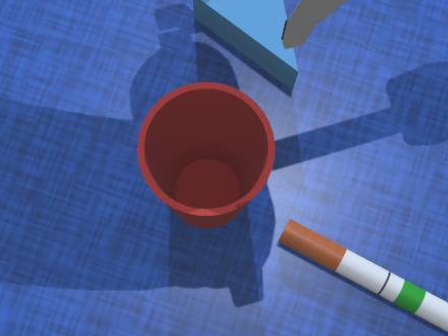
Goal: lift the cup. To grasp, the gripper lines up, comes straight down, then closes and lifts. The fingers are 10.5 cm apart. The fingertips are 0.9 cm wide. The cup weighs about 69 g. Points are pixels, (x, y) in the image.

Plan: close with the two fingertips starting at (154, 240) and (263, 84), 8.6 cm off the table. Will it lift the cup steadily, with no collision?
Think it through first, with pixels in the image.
Way in: clear.
The fingers overlap it by 2.7 cm from their tips.
Width at the pads: 6.7 cm
Once gripped, the pads press on it about 5° from head-on.
Weight: about 69 g
Center of mass: (206, 173), 0.3 cm horizontally from the middle of where it's gripped
The pads can hold that.
Answer: Yes
